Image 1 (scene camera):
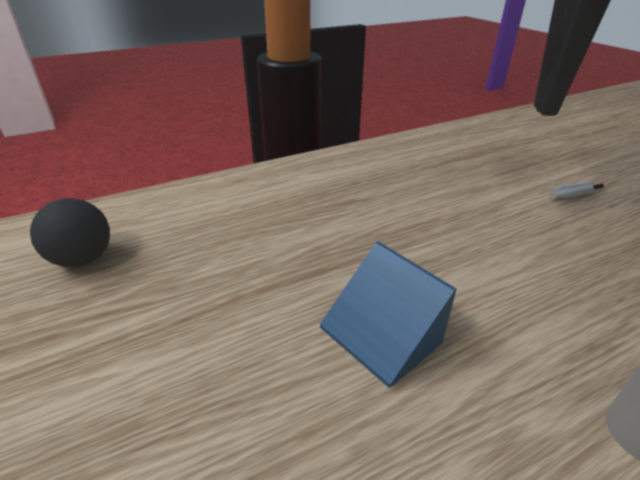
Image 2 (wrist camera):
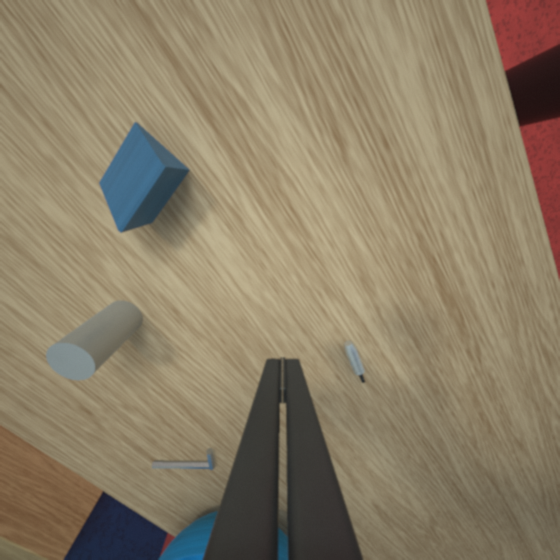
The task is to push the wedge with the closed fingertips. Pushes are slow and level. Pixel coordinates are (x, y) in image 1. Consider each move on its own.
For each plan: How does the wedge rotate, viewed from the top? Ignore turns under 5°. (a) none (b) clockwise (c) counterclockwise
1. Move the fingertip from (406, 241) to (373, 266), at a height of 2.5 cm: c
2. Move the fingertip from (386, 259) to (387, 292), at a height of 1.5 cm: c
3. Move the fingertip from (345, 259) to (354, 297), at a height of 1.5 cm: c
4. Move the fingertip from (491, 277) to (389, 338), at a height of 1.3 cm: b
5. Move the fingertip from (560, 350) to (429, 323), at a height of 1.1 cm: a
